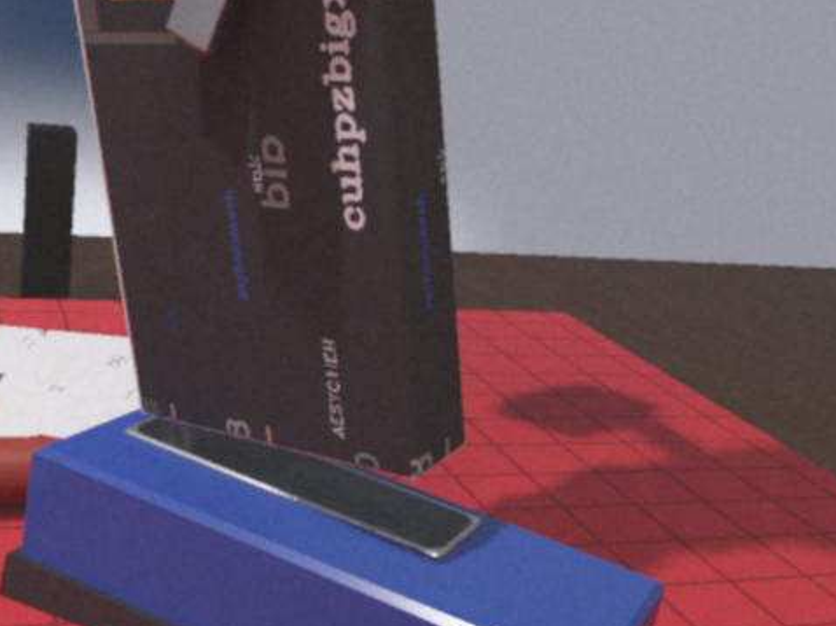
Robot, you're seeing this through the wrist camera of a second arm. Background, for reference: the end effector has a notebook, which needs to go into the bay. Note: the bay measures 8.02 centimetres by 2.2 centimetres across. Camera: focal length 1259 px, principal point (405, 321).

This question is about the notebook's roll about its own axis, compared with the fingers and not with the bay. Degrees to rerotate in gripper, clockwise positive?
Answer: -2°

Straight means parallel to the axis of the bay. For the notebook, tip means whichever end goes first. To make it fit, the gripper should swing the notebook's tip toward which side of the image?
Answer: Left

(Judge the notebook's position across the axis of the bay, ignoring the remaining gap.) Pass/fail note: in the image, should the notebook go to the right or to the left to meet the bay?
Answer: To the right

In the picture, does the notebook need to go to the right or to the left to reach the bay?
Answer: It needs to go to the right.

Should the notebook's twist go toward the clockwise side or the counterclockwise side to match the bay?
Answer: counterclockwise

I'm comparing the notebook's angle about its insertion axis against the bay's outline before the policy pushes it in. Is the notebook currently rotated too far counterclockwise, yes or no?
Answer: No.

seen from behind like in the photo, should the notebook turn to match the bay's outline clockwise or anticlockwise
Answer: anticlockwise

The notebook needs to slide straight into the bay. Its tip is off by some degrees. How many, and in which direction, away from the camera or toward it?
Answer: 2 degrees, away from the camera.

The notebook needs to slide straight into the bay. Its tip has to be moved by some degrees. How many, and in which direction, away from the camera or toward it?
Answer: 2 degrees, toward the camera.

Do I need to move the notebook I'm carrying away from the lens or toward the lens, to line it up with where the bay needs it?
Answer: I need to move it away from the lens.
